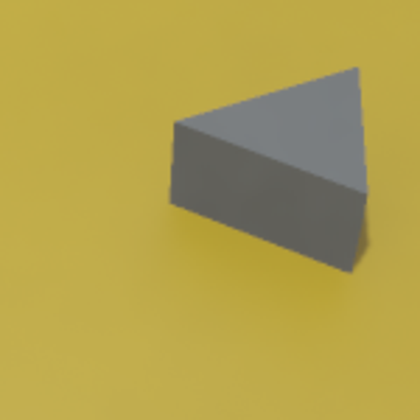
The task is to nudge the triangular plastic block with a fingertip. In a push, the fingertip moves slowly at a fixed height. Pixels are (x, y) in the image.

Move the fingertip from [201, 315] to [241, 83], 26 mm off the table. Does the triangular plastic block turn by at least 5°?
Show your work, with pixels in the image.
In the image, it goes mostly up.
The center of mass is at [293, 168]. Projected to the push's height, it's at [297, 145].
The push's line passes left of the center of mass.
Pushing up, left of the center of mass, turns it clockwise.
Answer: Yes
